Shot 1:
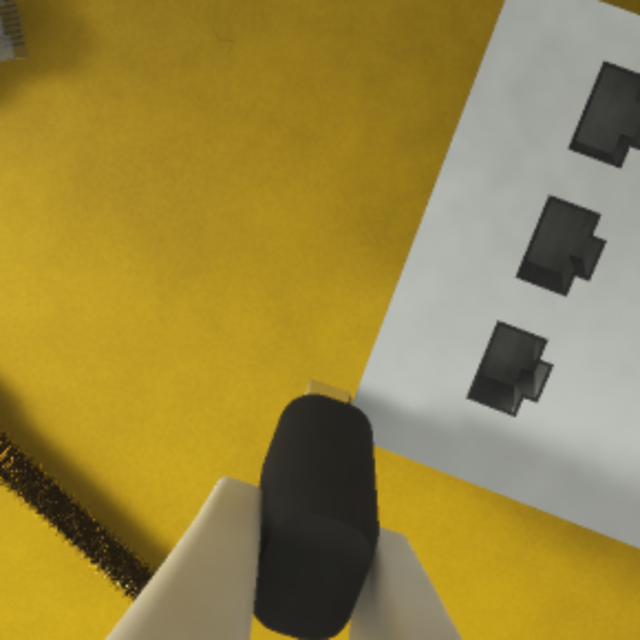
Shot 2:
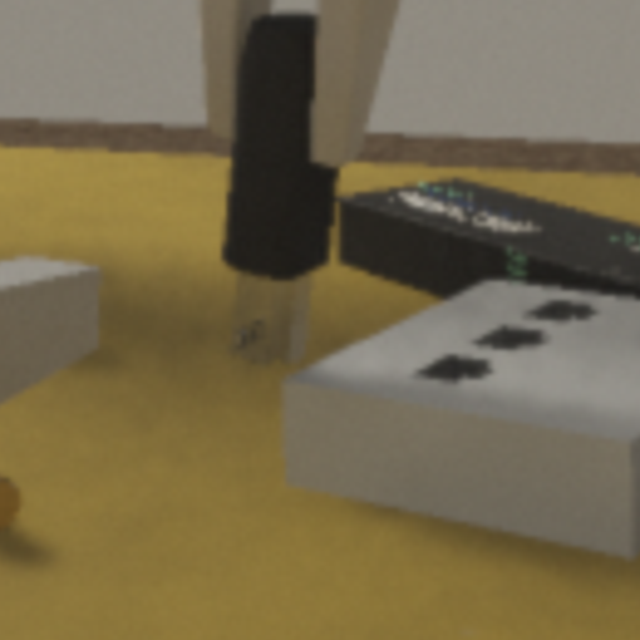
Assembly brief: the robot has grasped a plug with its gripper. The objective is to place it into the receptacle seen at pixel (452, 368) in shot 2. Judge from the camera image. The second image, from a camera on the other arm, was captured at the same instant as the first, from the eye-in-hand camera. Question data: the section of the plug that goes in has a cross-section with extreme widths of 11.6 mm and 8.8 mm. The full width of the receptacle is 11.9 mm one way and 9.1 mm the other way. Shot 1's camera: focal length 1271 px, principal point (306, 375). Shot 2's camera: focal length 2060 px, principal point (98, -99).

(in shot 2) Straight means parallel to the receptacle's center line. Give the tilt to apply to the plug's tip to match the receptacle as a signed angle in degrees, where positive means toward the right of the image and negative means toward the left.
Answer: +7.3°

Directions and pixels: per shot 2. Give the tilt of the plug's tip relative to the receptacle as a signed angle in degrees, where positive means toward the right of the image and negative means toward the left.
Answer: -7.3°

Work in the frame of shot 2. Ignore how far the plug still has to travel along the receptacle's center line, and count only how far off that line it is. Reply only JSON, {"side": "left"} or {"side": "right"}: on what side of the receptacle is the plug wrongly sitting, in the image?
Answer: {"side": "left"}

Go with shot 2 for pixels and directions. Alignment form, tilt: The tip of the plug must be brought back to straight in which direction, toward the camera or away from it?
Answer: The tip must be brought back 4.2° toward the camera.
